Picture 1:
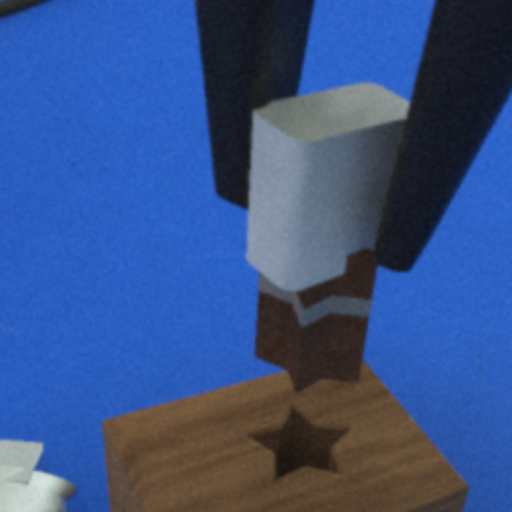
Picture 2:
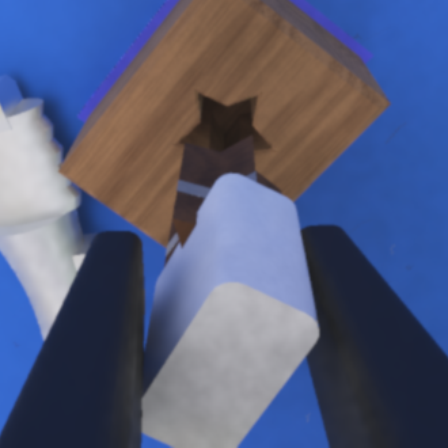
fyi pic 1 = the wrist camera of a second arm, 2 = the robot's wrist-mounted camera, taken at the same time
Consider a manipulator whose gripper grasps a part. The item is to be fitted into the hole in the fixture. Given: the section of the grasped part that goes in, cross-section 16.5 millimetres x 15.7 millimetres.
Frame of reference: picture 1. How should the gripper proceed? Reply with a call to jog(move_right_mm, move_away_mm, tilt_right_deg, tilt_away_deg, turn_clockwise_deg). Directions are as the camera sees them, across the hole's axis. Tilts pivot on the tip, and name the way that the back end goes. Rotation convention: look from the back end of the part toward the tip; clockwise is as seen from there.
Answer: jog(0.0, 0.0, 0, 0, 11)
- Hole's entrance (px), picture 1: [301, 442]
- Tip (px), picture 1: [310, 360]
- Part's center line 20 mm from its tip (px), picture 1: [323, 251]
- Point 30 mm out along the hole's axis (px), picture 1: [317, 297]
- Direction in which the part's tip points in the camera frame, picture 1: [-0.15, 0.76, 0.63]
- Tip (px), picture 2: [225, 178]
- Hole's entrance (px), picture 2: [225, 132]
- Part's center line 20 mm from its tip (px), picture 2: [223, 252]
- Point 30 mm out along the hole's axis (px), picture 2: [224, 219]
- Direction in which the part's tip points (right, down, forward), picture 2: [0.10, -0.35, 0.93]
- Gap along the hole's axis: 18 mm
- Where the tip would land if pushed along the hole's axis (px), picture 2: [225, 132]
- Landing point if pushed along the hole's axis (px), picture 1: [301, 442]
